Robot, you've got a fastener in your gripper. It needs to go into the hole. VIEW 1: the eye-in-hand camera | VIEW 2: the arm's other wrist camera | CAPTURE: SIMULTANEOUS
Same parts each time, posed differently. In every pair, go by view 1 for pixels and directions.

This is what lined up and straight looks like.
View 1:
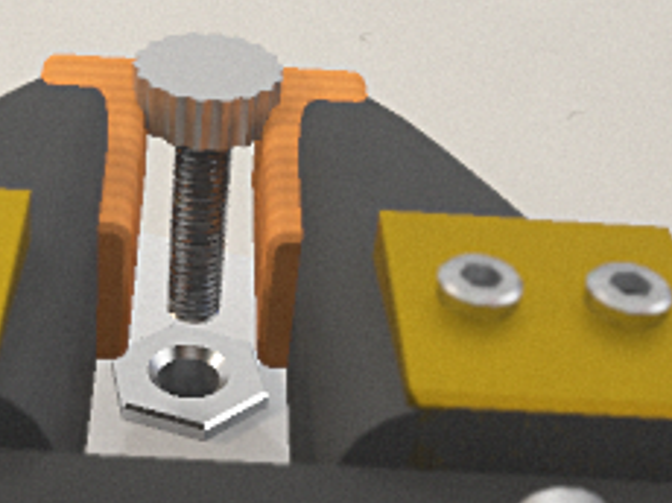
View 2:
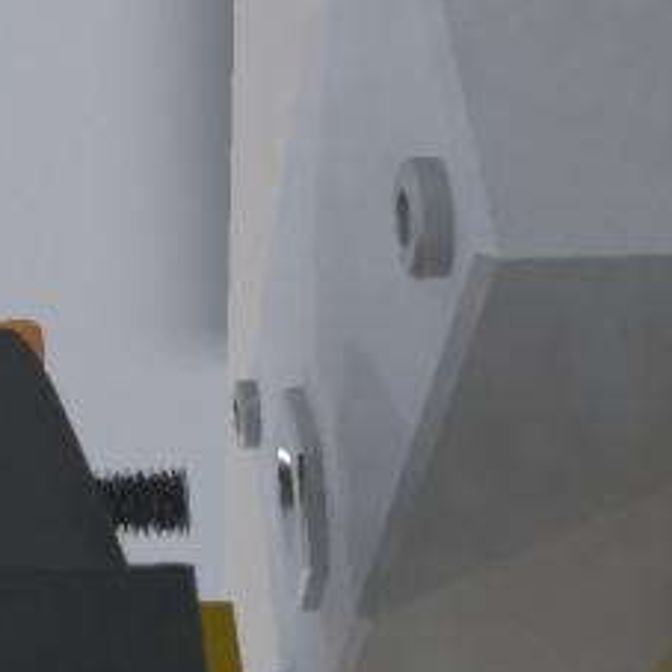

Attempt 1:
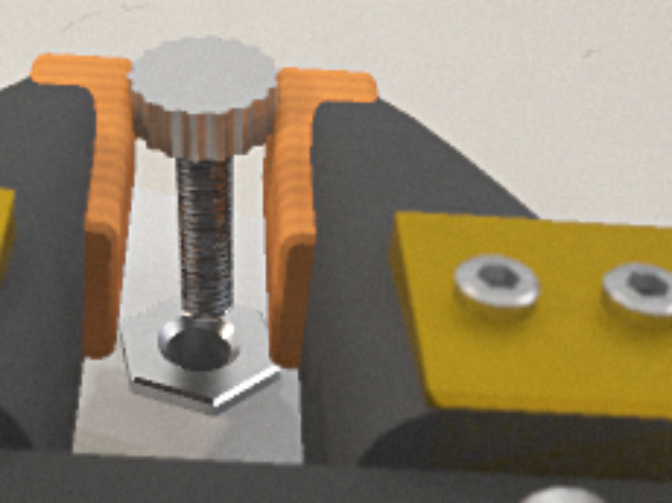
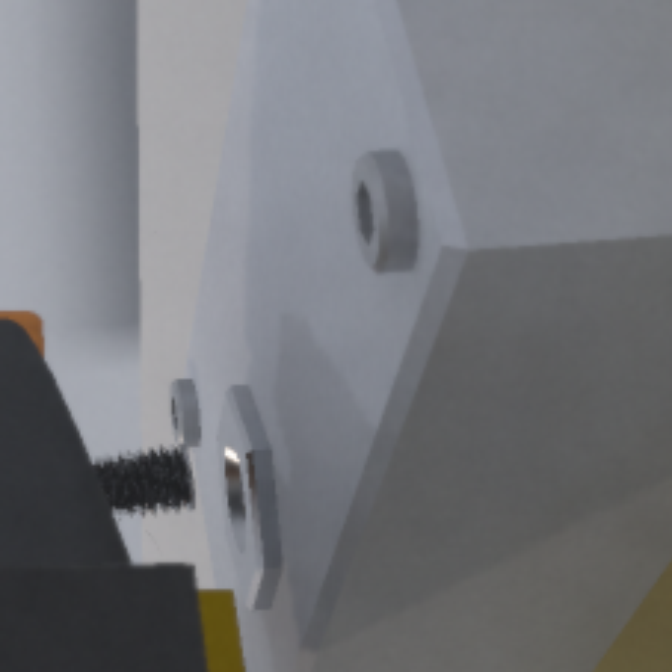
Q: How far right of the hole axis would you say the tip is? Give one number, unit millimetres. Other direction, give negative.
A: 0.4
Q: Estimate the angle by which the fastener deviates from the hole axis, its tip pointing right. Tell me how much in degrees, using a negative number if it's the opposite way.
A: 4
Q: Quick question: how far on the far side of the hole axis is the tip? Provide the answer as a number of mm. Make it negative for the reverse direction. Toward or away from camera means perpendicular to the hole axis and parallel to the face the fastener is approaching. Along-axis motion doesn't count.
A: 1.9
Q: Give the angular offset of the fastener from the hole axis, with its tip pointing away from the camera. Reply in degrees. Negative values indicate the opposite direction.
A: 0

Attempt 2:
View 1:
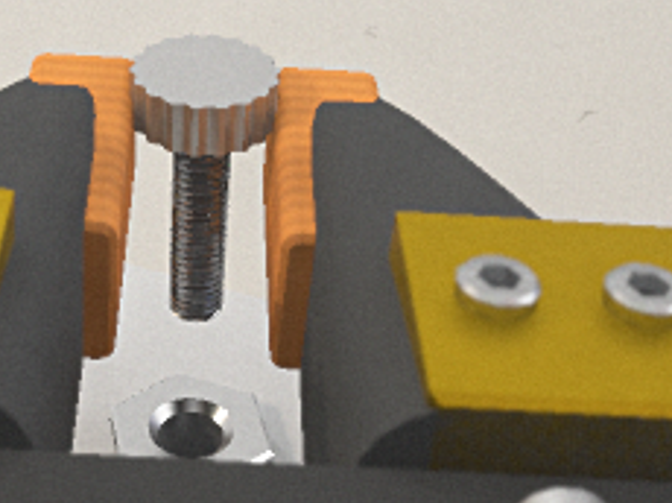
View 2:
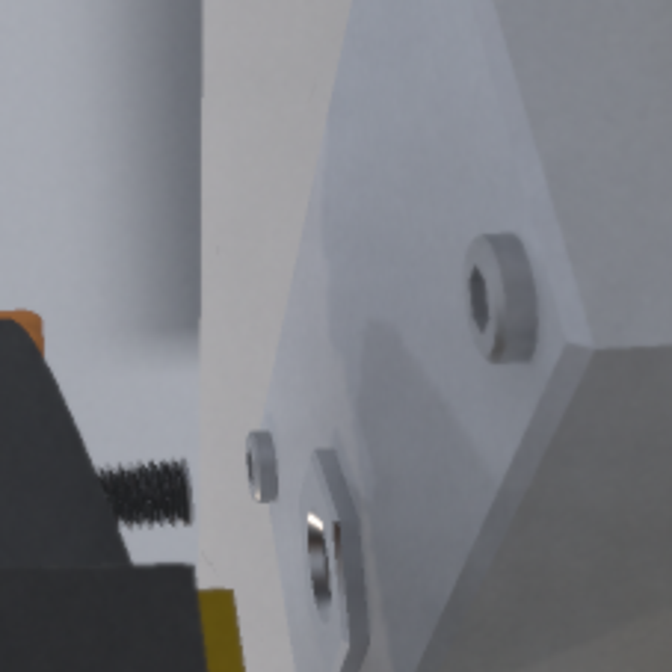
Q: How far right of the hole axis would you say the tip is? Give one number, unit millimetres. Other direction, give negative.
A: -0.4
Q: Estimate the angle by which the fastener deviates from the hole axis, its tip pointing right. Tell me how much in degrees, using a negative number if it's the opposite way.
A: 1
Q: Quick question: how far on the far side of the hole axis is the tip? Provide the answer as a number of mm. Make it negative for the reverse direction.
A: 7.3
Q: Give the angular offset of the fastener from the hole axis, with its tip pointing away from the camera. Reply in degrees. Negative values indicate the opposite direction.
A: 0

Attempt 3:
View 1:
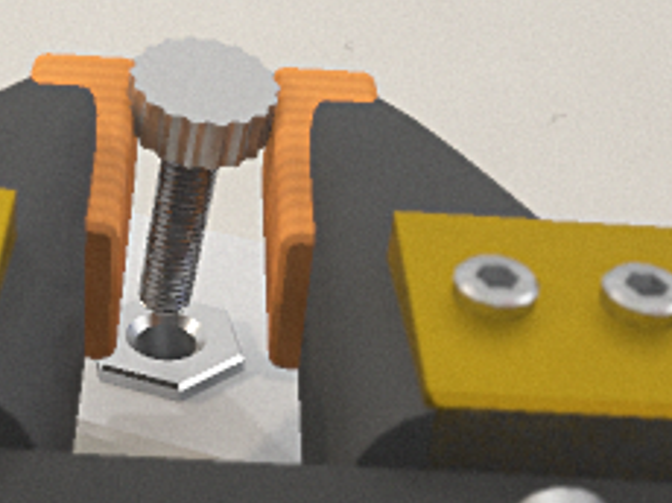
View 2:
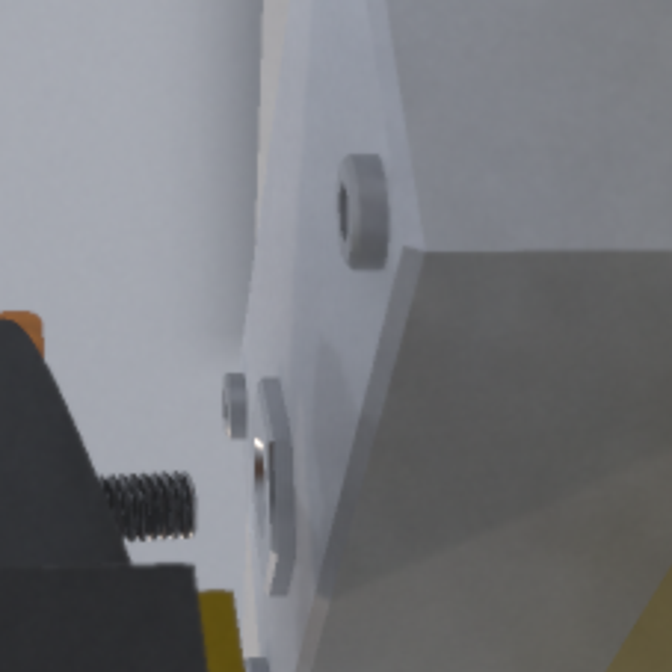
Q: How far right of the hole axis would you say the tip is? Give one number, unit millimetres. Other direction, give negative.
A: -0.4
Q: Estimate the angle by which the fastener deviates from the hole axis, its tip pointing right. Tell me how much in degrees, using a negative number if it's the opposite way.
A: -6
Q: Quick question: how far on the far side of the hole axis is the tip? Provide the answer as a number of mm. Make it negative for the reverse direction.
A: -1.4
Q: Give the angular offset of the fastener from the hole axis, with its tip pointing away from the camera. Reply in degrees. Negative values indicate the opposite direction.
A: 9
